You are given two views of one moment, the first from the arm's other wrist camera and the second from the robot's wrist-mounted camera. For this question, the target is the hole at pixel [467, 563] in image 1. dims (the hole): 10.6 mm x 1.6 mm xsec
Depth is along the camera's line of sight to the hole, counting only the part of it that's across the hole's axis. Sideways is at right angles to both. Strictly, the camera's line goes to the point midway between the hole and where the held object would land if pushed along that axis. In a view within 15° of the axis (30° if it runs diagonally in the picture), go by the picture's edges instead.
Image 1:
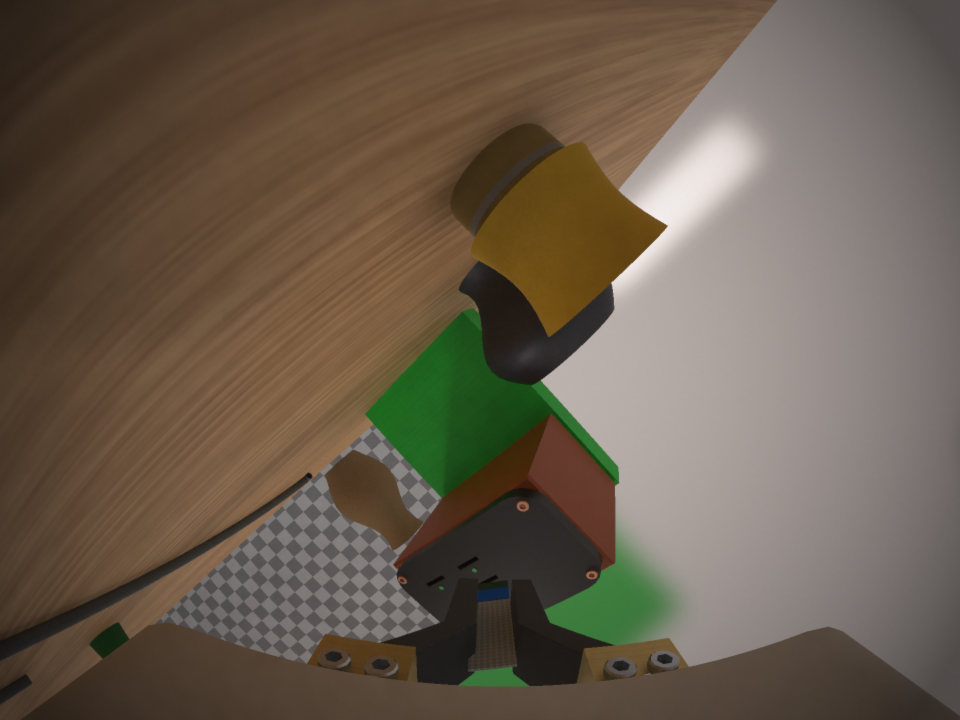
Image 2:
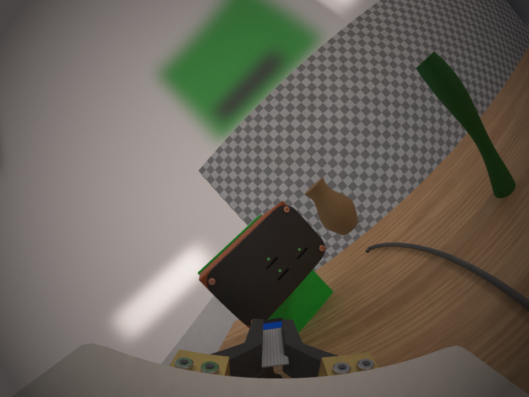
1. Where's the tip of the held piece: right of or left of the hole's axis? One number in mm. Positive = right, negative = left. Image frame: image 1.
9.6
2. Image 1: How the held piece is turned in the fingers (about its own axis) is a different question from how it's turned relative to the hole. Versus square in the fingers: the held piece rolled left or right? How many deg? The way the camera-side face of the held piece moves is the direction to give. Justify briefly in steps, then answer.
Across its leading end, its midline runs from (472, 586) to (507, 581)
Square in the fingers, that would run from (472, 583) to (507, 584)
So it's rolled about 11° left
Final answer: Left, 11°
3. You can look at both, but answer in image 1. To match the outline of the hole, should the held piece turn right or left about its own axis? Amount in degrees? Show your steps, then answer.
Across its leading end, its midline runs from (472, 586) to (507, 581)
Matched to the hole, that would run from (477, 593) to (503, 573)
So it's rolled about 34° right
Final answer: Left, 34°
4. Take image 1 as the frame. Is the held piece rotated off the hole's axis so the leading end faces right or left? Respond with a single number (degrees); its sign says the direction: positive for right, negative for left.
-10
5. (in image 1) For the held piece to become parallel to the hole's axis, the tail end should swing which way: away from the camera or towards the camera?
Away
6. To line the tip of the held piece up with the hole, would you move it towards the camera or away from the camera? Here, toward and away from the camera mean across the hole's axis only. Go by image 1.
Away
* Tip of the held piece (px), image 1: (490, 583)
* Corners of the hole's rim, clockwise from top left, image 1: (457, 567), (475, 556), (478, 559), (460, 569)
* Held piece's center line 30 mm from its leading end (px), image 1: (491, 646)
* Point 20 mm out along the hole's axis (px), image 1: (450, 597)
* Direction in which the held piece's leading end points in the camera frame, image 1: [0.02, 0.02, 1.00]
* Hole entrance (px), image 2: (283, 274)
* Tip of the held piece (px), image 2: (273, 319)
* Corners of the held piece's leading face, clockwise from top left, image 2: (263, 319), (282, 317), (282, 319), (263, 321)
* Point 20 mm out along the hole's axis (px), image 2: (295, 276)
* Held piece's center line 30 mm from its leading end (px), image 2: (274, 353)
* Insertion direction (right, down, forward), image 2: [-0.26, 0.25, 0.93]
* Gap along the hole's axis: 30.8 mm
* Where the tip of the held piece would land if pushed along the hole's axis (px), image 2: (258, 307)
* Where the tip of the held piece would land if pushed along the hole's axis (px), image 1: (513, 525)
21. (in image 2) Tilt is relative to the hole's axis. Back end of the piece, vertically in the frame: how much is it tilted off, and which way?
20°, down
